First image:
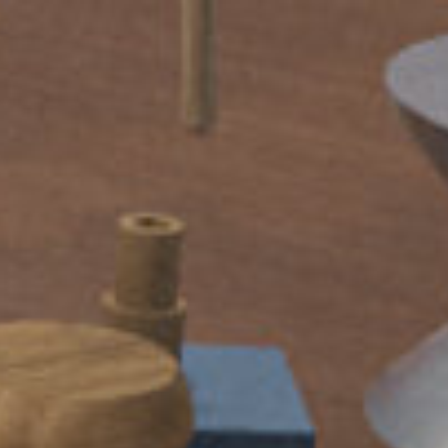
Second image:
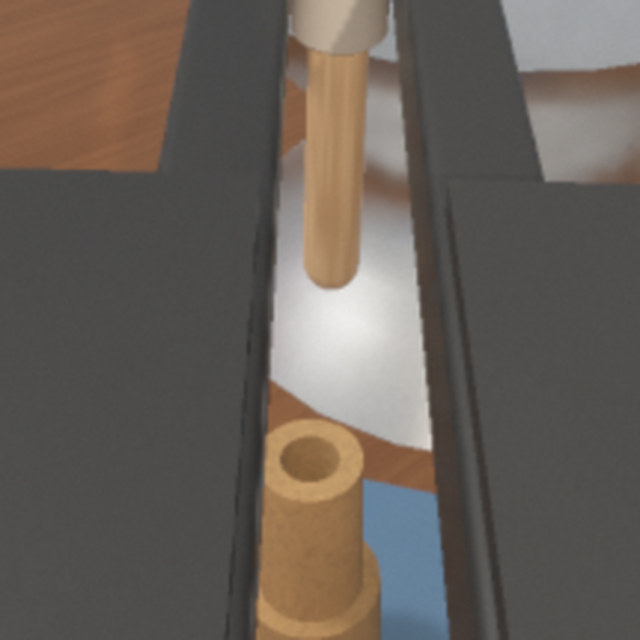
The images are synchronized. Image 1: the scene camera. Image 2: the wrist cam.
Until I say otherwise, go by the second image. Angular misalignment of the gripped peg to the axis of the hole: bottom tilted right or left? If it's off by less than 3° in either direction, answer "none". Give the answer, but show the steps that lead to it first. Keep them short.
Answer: Bottom at [330, 282]
30 mm back along its center line: [338, 65]
If it were straight, that would be at [329, 49]
The difference has a component of 8.2 px right
At about 8.68 px/mm, that's 8.2 / 8.68 = 0.9 mm
Its top leans asin(0.9 / 30) = 2° that way, so its bottom points left
Answer: none
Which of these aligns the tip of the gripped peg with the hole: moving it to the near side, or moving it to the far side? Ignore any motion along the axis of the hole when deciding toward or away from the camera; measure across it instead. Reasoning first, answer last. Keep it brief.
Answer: The second image: bottom at [330, 282], hole at [310, 458]
The first image: bottom at [199, 134], hole at [152, 223]
Let g be the gap along the axis, d the offset away from the second image's camera, and s the offset to the right in the second image
s ≈ 2.6 mm
In the second image it looks 18.2 mm out along the axis: 0.75 g + 0.66 d - 0.01 s = 18.2
In the first image it looks 7.5 mm across the axis (right is positive): 0.92 d + 0.4 s = 7.5
Solving: g = 18.1 mm, d = 7.0 mm
Answer: near side
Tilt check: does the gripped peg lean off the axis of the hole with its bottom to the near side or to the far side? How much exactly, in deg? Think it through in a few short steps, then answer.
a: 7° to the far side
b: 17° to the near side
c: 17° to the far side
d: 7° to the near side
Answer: If it were straight, the gripped peg would be seen about 55° from end-on
It's seen about 48° from end-on
Its top leans 55 - 48 = 7° to the near side, so its bottom points to the far side
Answer: a
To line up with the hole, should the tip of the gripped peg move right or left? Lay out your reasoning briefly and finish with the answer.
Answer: Bottom at [330, 282], hole at [310, 458]
Gap along the axis ≈ 18.0 mm
Pushed straight in, it lands at [331, 414]
Its miss has a component of 21.9 px right
Scale that way ≈ 8.32 px/mm
Offset = 21.9 / 8.32 = 2.6 mm
Answer: left
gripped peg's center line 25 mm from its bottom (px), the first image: [199, 5]
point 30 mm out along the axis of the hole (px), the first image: [166, 69]
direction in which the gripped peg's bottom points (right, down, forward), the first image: [0.05, 0.83, 0.56]
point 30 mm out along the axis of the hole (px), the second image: [307, 225]
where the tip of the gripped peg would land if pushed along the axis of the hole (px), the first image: [190, 226]
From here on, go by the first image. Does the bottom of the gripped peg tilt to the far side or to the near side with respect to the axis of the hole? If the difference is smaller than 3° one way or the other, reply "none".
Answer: far side
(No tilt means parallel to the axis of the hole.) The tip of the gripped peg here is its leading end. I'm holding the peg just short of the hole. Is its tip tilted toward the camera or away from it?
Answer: Away from the camera.
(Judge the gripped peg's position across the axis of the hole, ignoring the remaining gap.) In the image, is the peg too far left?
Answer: No
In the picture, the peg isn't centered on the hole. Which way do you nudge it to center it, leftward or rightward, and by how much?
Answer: Leftward, 7.5 mm
